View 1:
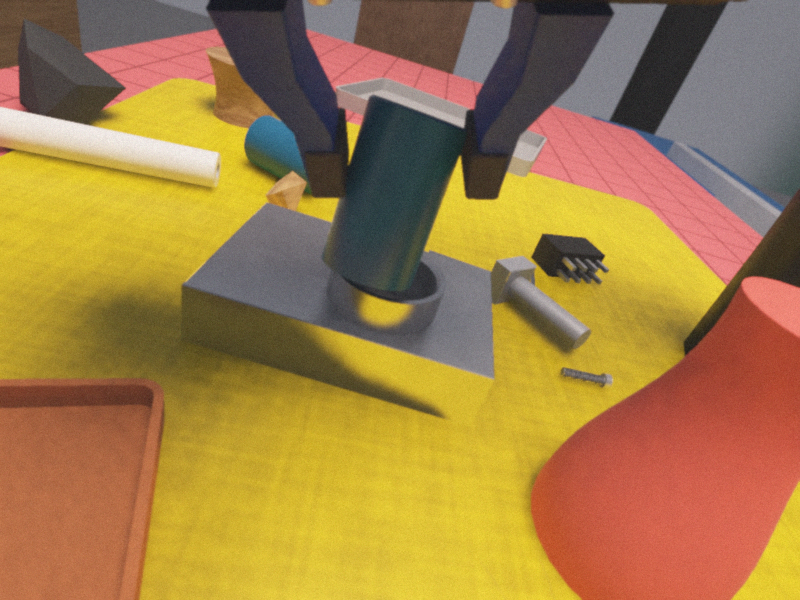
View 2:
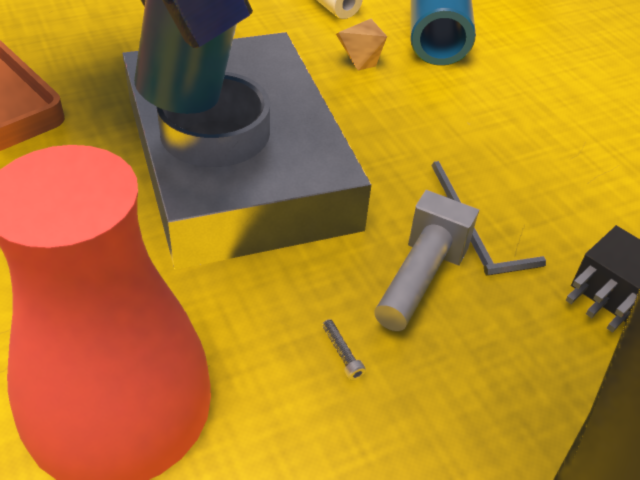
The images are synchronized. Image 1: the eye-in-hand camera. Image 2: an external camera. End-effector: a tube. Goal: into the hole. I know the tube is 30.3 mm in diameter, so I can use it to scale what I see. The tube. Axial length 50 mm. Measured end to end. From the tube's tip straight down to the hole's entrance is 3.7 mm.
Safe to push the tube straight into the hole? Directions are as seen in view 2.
No. Swing the tube's upper end 14° left, pivoting on its tip. Move the tube 12.3 mm right and 5.2 mm toward the camera. Then guide it straight in.
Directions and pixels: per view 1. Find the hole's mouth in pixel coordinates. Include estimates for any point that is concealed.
(390, 268)
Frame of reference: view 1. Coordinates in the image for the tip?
(367, 269)
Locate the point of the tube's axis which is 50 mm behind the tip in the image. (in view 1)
(420, 112)
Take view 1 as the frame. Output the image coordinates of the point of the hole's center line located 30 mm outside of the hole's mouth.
(414, 189)
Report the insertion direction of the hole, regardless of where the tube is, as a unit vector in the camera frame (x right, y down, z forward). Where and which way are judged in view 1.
[-0.26, 0.79, 0.55]
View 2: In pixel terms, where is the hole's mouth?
(213, 102)
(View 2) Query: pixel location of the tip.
(177, 87)
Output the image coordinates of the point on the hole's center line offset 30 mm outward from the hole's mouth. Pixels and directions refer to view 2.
(209, 27)
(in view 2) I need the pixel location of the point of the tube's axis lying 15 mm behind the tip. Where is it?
(184, 51)
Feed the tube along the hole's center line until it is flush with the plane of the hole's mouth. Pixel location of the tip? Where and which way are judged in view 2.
(178, 96)
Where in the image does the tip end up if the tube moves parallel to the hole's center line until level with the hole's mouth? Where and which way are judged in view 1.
(364, 278)
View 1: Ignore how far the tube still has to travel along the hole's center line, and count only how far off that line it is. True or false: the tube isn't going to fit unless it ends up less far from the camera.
False
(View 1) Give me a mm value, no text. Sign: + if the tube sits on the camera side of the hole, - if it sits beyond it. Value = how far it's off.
11.0
